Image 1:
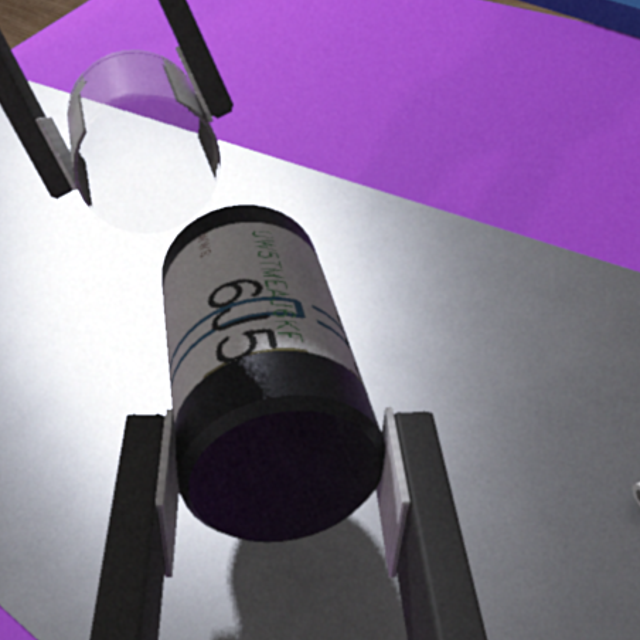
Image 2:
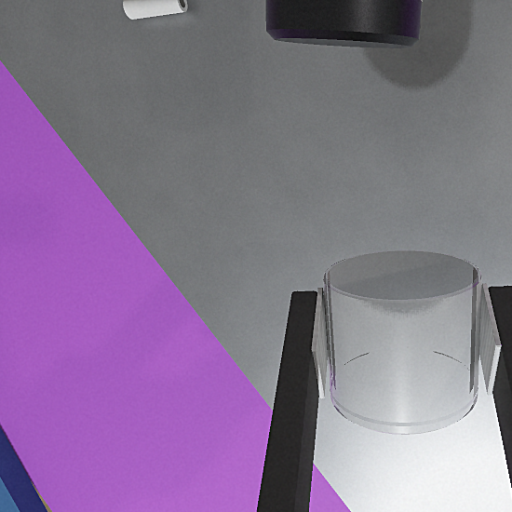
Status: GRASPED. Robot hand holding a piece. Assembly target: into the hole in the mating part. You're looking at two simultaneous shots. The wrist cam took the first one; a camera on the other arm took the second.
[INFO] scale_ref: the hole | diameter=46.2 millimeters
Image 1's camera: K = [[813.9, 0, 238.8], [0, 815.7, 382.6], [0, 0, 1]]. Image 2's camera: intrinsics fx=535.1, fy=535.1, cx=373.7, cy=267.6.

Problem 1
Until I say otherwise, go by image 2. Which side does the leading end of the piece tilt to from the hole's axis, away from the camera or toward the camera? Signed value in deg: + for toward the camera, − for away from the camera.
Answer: -1.9
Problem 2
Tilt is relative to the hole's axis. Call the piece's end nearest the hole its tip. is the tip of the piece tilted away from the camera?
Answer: yes
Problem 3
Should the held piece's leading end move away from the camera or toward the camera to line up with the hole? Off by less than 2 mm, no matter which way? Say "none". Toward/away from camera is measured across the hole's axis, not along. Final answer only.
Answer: toward
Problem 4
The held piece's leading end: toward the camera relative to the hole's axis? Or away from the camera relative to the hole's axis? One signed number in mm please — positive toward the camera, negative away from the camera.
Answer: -5.7
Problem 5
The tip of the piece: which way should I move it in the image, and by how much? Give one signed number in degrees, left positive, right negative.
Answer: -4.7°
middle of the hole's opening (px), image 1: x=148, y=169
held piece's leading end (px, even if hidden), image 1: x=238, y=270
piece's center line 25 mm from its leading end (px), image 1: x=251, y=326
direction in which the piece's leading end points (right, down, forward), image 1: [-0.12, -0.65, 0.75]
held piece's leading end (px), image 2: x=343, y=43
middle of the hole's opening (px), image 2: x=401, y=272
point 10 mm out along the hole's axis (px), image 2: x=401, y=240
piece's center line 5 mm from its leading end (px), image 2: x=343, y=24
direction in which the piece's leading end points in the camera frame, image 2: [-0.05, 0.94, 0.34]
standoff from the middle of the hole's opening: 66.3 mm
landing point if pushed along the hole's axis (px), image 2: x=353, y=267
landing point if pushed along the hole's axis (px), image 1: x=197, y=162
